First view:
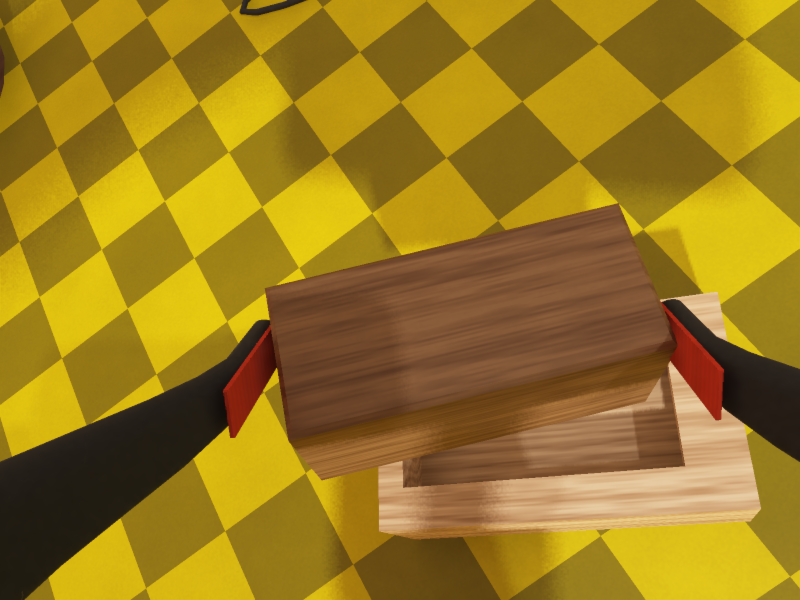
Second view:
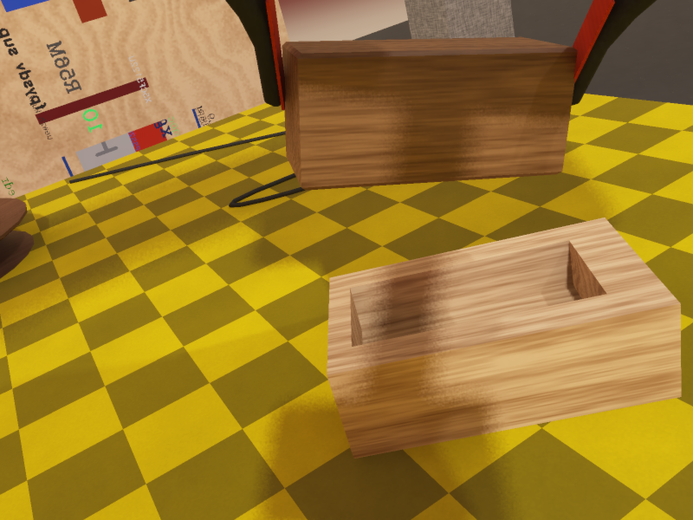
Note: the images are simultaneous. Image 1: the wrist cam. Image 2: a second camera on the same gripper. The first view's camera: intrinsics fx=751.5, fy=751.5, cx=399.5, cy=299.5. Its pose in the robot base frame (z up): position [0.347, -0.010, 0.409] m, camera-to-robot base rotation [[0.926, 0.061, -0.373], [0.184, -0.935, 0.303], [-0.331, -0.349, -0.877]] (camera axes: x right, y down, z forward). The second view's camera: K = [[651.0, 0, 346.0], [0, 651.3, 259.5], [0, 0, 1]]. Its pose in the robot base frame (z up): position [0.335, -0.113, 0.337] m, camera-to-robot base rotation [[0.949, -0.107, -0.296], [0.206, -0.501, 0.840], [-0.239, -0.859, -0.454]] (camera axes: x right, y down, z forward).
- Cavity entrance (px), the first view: (530, 413)
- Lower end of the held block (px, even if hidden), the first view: (465, 375)
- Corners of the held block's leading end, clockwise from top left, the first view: (305, 353), (593, 283), (637, 399), (326, 475)
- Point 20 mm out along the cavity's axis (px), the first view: (511, 390)
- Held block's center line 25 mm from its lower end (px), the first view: (462, 315)
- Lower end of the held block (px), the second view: (418, 167)
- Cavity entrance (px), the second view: (466, 290)
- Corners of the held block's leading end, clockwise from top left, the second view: (290, 160), (510, 148), (556, 174), (305, 190)
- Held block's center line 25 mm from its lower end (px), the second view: (424, 47)
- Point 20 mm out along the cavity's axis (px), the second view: (452, 216)
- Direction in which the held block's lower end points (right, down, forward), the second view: [0.00, 0.92, 0.40]
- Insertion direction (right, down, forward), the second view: [0.24, 0.86, 0.45]
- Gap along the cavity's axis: 34 mm
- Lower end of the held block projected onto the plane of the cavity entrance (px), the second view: (444, 295)
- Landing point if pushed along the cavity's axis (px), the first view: (505, 417)

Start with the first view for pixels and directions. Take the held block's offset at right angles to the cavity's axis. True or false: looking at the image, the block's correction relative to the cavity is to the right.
True

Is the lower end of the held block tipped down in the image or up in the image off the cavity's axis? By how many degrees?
Down, 4°

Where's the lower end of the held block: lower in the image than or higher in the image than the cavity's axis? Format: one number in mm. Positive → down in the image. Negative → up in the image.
0

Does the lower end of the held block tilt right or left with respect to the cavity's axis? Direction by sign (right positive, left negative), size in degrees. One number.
-14

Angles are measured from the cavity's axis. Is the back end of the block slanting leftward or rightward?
It slants rightward.

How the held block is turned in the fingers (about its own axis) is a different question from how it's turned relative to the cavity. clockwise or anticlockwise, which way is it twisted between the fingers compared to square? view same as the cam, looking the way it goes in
anticlockwise

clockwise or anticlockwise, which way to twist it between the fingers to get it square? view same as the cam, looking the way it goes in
clockwise

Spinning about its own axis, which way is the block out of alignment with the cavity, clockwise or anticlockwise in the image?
It's out anticlockwise.

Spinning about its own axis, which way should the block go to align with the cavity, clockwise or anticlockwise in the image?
It should go clockwise.
